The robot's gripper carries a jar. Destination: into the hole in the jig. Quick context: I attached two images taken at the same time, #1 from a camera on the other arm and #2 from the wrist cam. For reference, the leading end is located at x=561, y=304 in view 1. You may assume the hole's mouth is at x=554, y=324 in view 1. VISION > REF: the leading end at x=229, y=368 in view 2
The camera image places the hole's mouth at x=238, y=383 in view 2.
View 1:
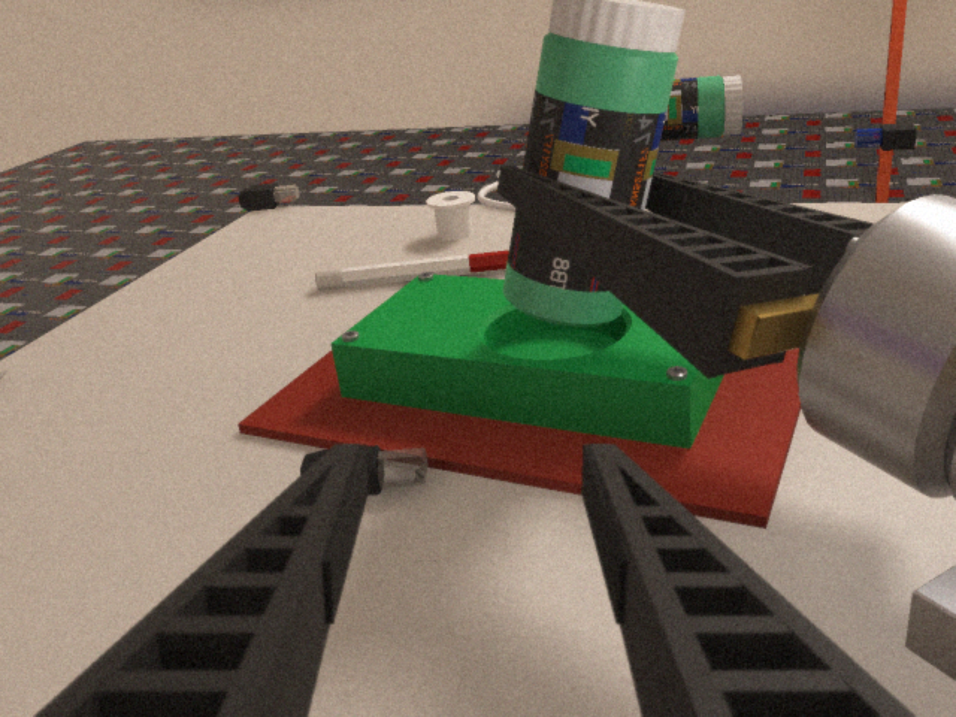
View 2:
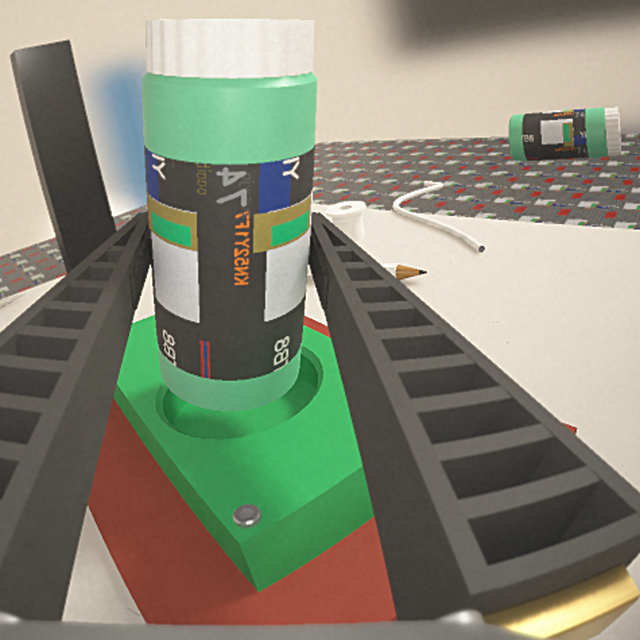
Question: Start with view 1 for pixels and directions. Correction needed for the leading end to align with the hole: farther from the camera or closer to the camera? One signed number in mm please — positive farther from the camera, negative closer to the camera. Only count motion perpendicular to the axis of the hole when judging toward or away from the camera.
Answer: 5.0
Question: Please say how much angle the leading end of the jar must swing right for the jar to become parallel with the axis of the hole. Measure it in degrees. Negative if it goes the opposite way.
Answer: 14
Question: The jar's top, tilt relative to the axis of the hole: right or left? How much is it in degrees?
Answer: Right, 14 degrees
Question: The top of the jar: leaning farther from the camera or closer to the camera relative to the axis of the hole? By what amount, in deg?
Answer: Farther, 2 degrees
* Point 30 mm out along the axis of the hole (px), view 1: x=547, y=247
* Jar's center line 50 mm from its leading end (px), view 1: x=587, y=166
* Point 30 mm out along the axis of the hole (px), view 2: x=217, y=304
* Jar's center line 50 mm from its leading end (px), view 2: x=229, y=221
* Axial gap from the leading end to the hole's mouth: 10.0 mm
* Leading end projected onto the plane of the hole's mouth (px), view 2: x=236, y=393
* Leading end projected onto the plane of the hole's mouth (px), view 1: x=563, y=329
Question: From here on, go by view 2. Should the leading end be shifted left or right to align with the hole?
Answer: Right
